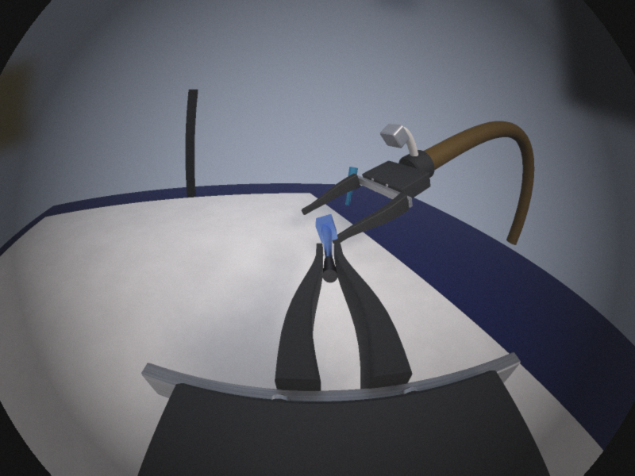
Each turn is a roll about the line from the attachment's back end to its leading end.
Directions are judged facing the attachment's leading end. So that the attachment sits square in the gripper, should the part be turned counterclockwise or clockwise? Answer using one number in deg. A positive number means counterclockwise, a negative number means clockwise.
+18

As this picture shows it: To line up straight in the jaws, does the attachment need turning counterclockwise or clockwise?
clockwise
